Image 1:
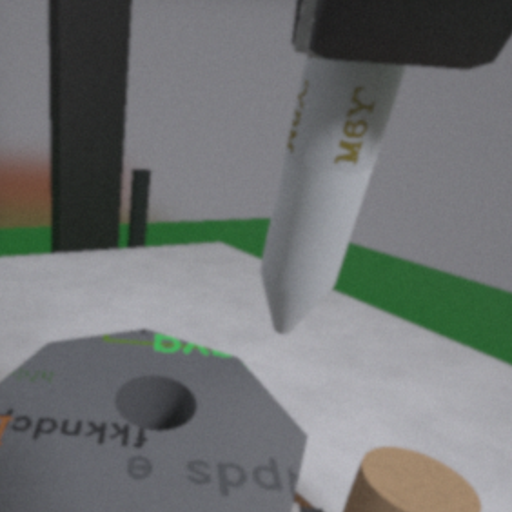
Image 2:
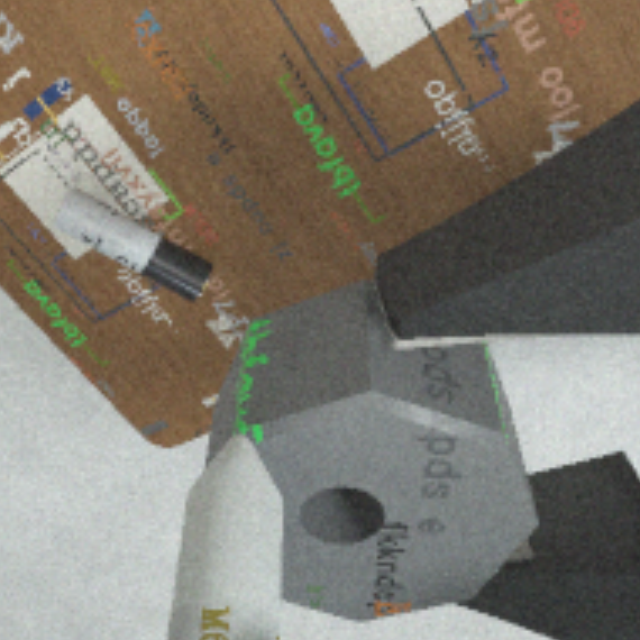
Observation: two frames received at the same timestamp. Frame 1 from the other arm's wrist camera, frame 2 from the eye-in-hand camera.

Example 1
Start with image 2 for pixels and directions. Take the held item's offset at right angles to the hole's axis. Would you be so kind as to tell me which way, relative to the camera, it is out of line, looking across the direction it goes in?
Toward the camera
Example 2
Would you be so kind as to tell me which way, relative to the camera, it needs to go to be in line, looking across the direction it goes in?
Away from the camera
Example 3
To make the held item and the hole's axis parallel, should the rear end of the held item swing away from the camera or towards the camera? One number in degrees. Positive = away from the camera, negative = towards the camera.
-1
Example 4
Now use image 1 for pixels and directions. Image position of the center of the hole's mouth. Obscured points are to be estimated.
[155, 401]
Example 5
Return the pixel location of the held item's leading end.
[282, 329]
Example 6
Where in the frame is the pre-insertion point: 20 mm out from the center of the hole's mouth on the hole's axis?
[169, 275]
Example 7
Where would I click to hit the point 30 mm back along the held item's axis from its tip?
[337, 127]
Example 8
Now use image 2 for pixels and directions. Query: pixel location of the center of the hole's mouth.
[342, 516]
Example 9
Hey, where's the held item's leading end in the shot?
[239, 443]
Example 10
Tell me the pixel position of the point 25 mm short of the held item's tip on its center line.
[225, 622]
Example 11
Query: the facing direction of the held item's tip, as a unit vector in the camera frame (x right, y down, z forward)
[0.06, -0.66, 0.75]
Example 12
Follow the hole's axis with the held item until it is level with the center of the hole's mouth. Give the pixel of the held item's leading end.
[243, 410]
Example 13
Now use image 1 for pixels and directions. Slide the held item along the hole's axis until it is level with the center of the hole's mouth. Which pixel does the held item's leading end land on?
[273, 360]
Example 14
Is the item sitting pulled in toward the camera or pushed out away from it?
Pushed out away from the camera, 16.4 mm.
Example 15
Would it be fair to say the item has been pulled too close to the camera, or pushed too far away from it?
pushed
